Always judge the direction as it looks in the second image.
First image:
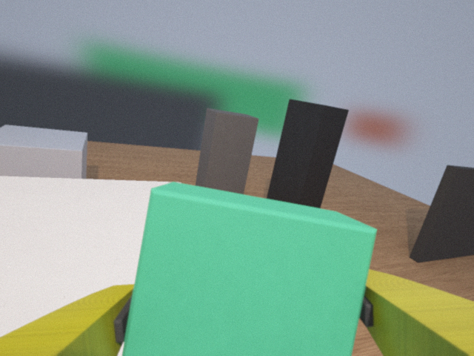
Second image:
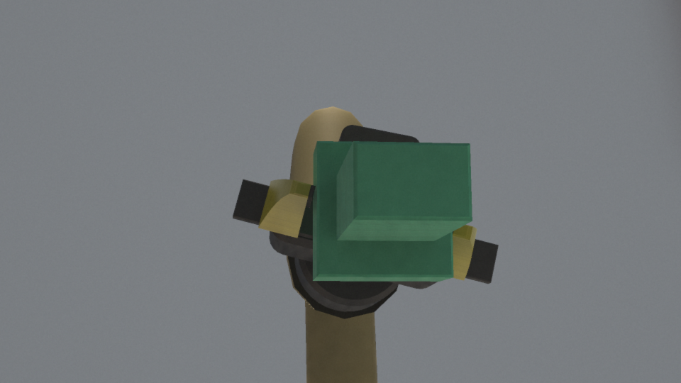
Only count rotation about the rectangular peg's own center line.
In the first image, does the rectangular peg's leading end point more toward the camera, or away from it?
Away
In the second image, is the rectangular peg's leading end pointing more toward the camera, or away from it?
Toward
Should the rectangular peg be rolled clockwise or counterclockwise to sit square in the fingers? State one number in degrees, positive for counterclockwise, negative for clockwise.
-14
